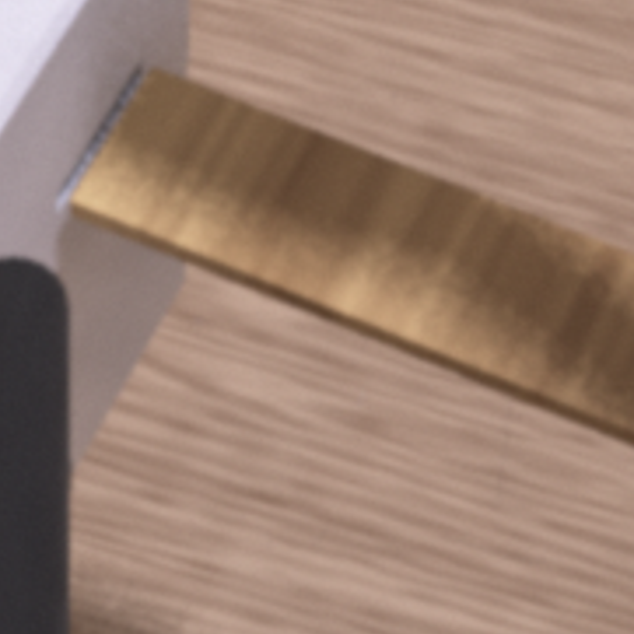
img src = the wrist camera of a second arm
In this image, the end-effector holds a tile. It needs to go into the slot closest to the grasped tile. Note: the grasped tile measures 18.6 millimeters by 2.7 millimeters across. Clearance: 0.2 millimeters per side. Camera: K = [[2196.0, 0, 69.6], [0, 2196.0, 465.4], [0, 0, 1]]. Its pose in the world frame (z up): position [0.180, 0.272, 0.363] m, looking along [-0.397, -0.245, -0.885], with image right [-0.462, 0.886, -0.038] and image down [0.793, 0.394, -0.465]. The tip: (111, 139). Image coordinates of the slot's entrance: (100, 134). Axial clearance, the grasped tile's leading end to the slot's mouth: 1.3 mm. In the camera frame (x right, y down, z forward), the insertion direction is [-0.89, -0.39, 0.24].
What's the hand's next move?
It's lined up and straight, so push it straight in.
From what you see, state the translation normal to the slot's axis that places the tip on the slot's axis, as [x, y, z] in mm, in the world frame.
[-0.1, 0.0, 0.0]
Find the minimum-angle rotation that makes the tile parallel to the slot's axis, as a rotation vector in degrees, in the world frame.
[0, 0, 0]
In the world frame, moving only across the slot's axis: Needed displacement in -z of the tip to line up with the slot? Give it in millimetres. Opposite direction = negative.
0.0
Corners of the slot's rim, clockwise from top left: (142, 58), (142, 76), (58, 211), (57, 194)
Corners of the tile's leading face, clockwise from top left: (151, 65), (151, 81), (69, 215), (68, 199)
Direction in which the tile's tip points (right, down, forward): [-0.89, -0.39, 0.24]
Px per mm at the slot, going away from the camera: 2.8
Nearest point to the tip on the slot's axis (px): (111, 138)
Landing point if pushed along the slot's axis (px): (100, 135)
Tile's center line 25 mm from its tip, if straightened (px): (335, 229)
